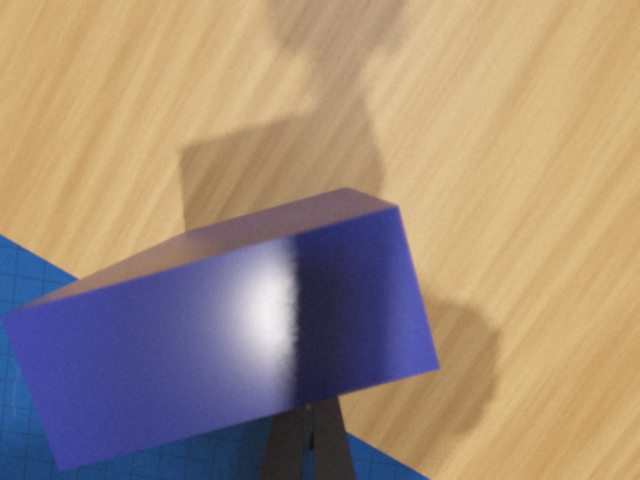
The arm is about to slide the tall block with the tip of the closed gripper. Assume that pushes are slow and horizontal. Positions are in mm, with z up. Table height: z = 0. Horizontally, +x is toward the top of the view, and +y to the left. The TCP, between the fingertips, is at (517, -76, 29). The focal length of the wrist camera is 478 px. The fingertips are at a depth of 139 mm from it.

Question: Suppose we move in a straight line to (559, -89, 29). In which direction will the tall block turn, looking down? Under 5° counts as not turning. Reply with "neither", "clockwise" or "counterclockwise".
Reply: counterclockwise
